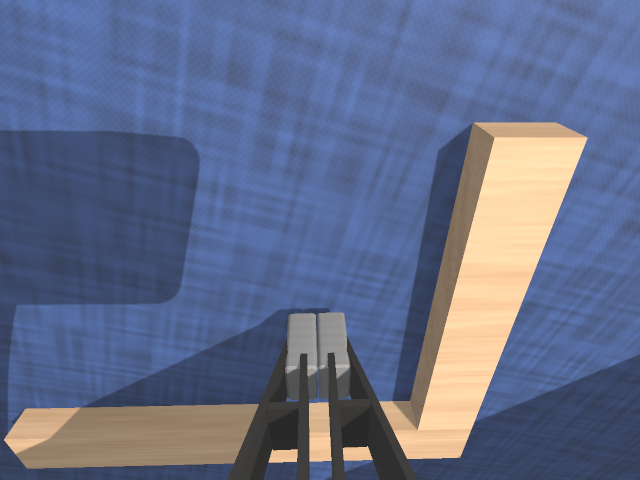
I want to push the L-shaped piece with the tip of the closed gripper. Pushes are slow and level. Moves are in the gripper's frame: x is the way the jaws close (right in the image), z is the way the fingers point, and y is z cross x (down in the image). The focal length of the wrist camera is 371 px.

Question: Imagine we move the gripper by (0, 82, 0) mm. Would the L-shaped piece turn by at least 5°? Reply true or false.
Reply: false

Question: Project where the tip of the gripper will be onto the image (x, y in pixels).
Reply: (320, 477)

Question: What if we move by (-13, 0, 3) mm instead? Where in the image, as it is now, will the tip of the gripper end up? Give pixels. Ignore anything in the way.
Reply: (271, 322)
